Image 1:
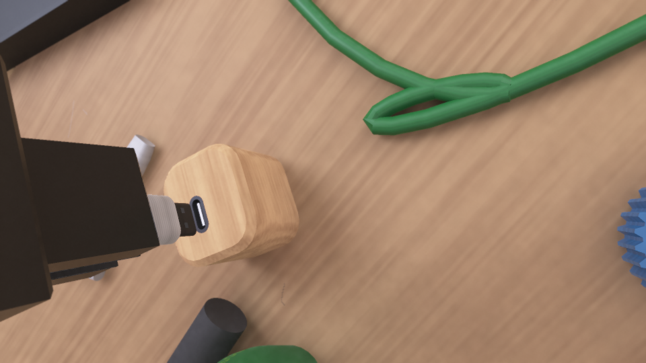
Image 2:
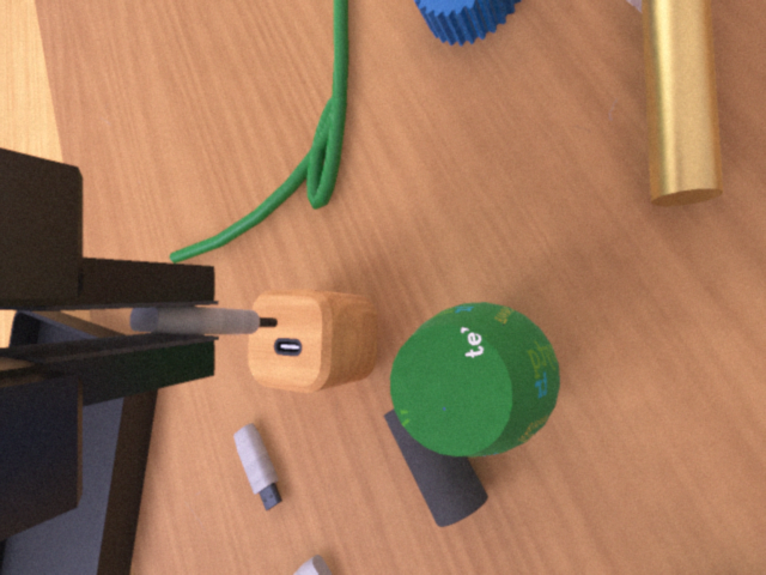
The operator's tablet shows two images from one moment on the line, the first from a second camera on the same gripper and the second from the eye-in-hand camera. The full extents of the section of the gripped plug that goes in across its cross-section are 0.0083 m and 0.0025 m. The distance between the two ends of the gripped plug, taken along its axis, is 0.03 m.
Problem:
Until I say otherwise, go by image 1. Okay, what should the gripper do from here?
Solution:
Move the gripped plug 1 mm toward the top of the picture and 8 mm further from the camera. Then guide it straight in.

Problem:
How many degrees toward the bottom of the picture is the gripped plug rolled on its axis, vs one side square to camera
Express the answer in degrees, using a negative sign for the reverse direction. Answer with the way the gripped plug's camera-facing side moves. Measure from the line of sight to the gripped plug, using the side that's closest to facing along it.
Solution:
-19
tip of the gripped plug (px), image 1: (190, 219)
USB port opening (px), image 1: (198, 214)
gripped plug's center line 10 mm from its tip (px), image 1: (159, 219)
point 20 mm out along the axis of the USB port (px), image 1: (140, 214)
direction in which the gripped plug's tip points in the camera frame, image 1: [0.39, 0.08, 0.92]
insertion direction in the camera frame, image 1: [0.40, 0.07, 0.91]
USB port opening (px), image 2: (287, 346)
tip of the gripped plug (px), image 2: (266, 322)
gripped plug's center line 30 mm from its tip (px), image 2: (143, 318)
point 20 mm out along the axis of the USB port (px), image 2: (228, 351)
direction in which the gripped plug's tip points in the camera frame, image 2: [0.49, 0.10, 0.87]
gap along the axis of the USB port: 12 mm
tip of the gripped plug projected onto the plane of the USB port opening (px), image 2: (299, 322)
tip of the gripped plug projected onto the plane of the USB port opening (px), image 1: (221, 218)
